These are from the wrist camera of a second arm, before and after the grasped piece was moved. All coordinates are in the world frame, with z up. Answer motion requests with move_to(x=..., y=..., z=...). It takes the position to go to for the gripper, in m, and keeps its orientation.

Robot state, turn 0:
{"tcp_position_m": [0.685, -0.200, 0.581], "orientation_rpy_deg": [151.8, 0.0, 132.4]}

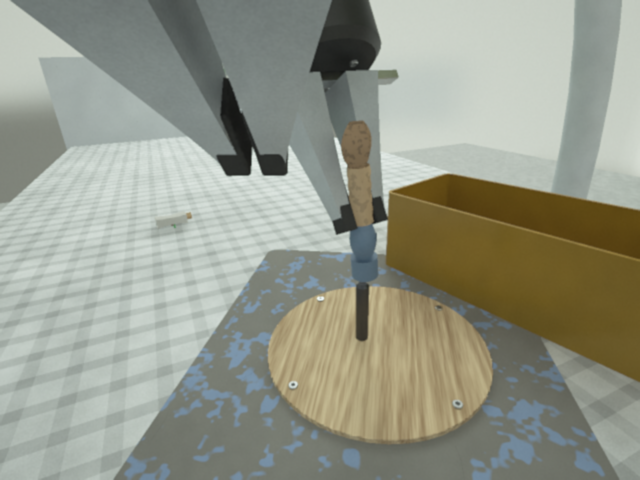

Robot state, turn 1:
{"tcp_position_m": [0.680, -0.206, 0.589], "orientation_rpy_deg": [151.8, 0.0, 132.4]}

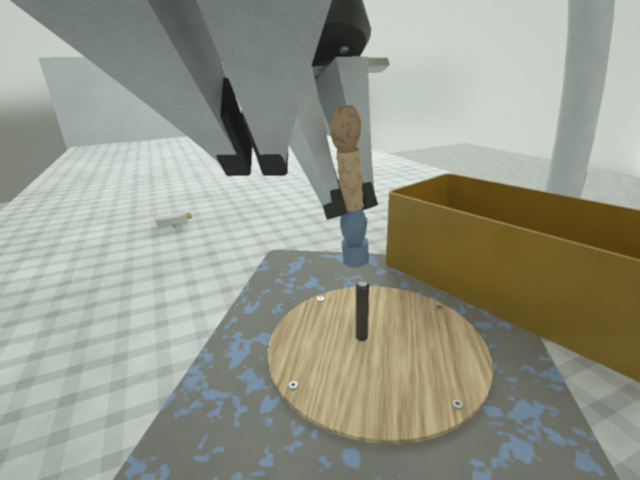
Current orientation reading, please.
[151.8, 0.0, 132.4]
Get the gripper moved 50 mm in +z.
move_to(x=0.680, y=-0.206, z=0.639)
